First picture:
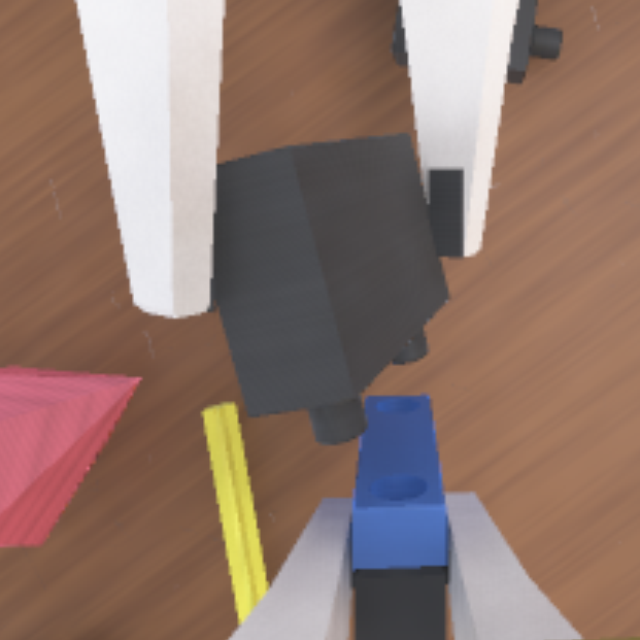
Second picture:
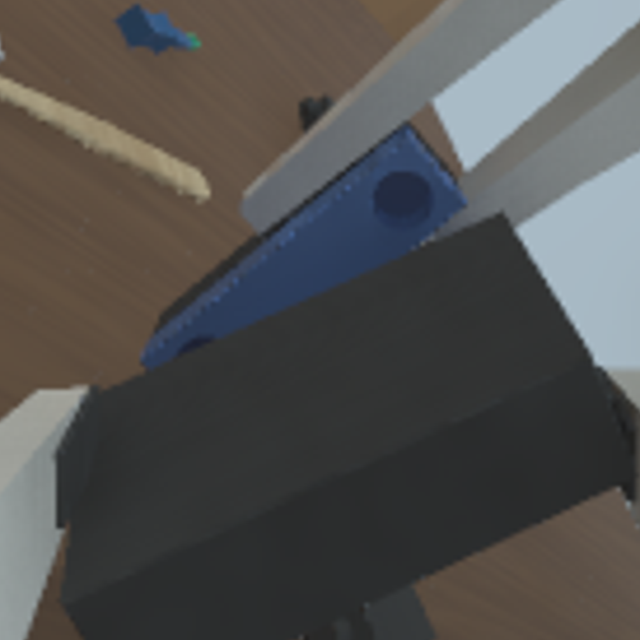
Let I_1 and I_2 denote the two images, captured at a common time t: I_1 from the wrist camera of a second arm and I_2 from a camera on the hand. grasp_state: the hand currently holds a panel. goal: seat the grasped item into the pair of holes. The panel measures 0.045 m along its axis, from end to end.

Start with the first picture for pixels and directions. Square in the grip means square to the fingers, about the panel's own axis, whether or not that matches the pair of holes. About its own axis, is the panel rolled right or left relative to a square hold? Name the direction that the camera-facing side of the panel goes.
Right

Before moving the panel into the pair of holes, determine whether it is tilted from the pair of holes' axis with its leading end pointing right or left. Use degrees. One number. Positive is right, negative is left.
13

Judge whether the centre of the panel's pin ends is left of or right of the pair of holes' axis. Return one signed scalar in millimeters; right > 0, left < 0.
-3.0

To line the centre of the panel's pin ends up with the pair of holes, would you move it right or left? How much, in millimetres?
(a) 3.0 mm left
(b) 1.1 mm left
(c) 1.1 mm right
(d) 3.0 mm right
d

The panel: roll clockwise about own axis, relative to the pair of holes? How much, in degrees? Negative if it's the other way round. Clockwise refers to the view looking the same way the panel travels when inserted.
17

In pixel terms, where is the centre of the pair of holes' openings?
(398, 440)

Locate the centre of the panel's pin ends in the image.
(380, 391)

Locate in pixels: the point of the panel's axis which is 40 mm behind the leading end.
(324, 175)

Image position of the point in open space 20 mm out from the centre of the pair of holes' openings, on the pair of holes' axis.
(396, 333)

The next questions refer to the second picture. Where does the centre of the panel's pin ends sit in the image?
(315, 319)

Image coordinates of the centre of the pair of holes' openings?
(304, 283)

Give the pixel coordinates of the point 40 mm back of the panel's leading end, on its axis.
(355, 507)

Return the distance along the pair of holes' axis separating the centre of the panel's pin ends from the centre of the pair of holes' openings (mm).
9.3 mm

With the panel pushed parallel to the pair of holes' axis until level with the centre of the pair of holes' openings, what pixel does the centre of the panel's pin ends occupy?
(317, 298)

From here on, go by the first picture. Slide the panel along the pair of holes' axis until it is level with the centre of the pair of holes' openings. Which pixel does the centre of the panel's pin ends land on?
(381, 441)
